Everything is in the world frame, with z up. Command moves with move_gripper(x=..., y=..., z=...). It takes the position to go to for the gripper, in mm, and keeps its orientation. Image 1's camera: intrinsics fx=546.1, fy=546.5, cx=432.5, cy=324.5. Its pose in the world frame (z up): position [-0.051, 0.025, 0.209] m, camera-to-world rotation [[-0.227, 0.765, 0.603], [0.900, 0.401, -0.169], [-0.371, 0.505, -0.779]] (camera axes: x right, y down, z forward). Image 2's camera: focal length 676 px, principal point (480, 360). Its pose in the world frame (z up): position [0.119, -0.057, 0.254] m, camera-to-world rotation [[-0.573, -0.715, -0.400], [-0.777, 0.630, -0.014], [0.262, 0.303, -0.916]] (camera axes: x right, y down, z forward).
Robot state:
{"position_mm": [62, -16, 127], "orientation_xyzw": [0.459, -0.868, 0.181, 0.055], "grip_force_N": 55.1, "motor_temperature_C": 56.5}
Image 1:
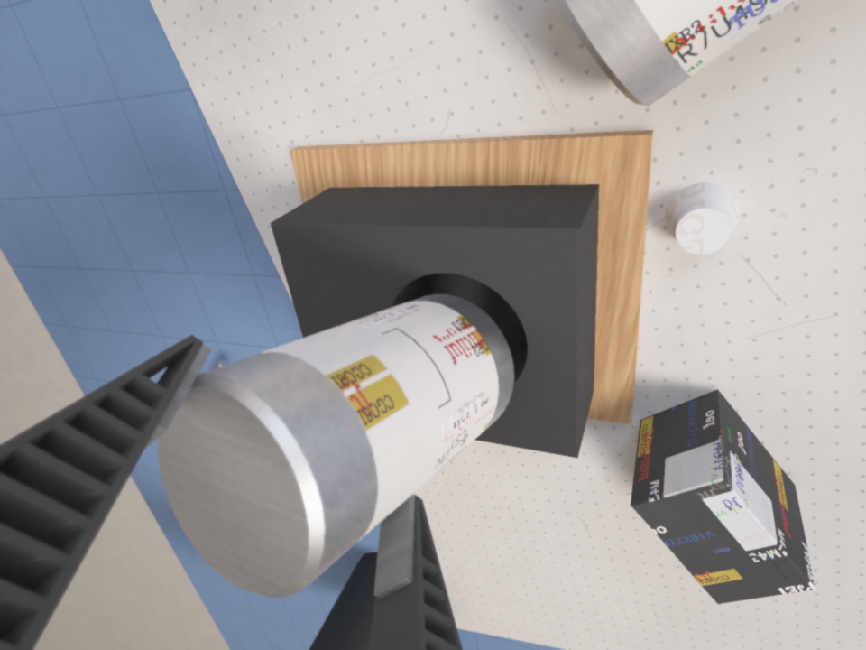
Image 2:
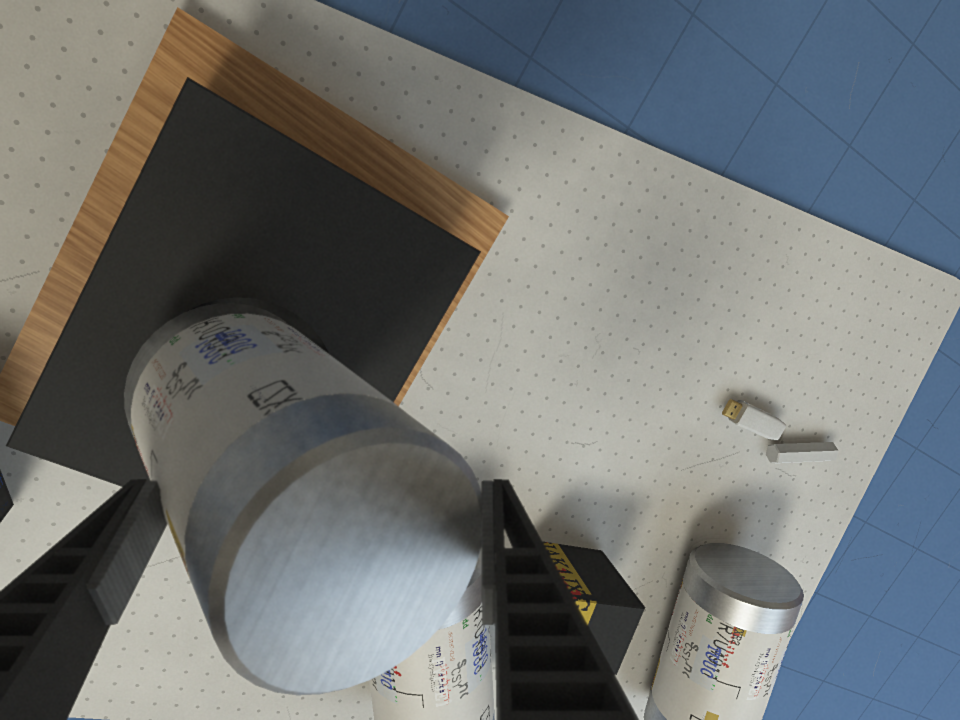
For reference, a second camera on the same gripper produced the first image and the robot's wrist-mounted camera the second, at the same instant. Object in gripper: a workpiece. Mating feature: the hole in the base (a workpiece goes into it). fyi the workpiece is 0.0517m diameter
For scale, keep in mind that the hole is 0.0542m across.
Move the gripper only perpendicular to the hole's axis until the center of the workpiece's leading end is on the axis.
move_gripper(x=58, y=-18, z=127)
